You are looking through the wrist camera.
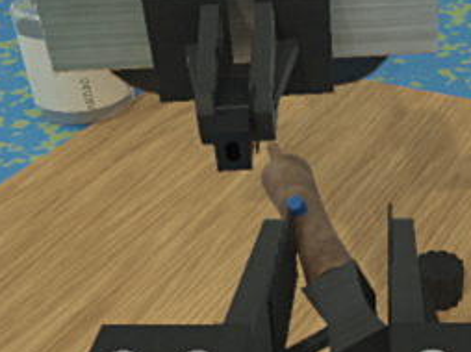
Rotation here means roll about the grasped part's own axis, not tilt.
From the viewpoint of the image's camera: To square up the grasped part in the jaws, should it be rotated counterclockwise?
No
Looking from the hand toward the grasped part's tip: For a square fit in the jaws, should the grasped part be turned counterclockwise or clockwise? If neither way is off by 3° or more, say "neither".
Clockwise
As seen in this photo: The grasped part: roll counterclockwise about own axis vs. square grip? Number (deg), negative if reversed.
20
